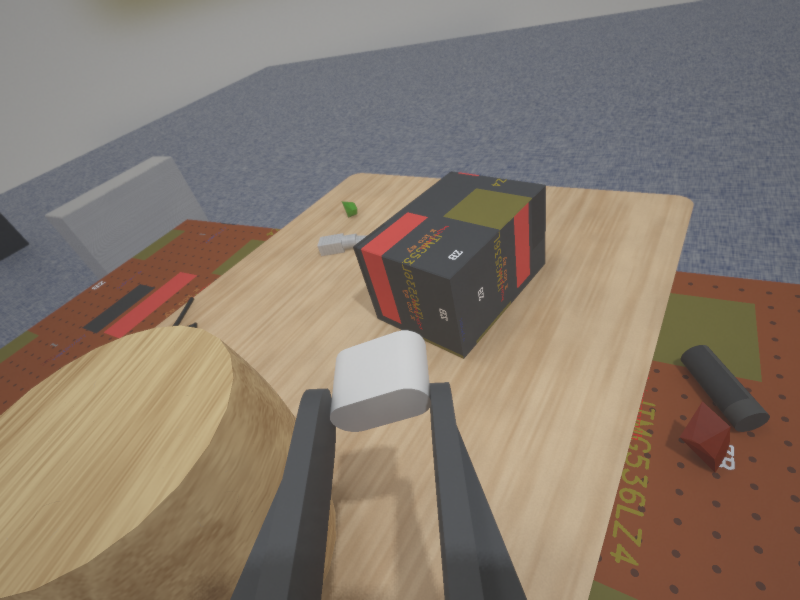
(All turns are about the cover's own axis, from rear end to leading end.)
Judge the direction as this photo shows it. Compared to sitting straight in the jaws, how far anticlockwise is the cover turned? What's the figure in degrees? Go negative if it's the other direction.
21

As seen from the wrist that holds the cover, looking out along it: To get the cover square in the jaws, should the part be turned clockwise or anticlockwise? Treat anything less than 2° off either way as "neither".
Clockwise

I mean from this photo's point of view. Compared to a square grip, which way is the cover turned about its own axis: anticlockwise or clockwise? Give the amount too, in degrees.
Anticlockwise, 21°
